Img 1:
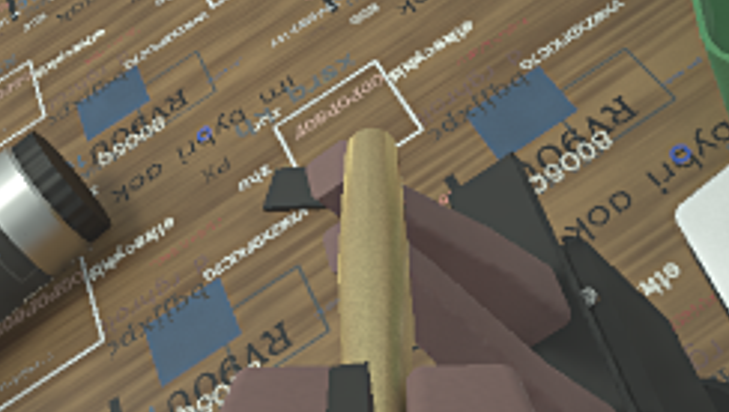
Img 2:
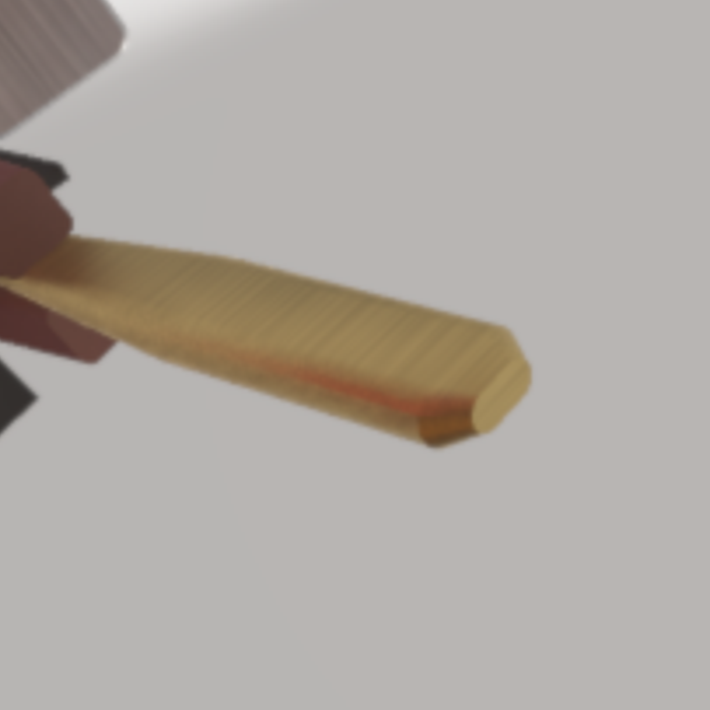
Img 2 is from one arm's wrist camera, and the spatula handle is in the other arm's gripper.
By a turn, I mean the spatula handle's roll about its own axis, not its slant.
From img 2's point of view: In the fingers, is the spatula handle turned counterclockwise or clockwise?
Clockwise
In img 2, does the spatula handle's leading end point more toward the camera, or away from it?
Toward
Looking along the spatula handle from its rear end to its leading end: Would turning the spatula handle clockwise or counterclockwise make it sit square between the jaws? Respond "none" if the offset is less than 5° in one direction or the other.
Clockwise
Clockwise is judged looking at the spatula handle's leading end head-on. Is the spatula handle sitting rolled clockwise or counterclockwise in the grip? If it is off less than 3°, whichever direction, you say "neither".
Clockwise
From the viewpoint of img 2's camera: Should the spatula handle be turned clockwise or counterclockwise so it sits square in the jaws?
Counterclockwise
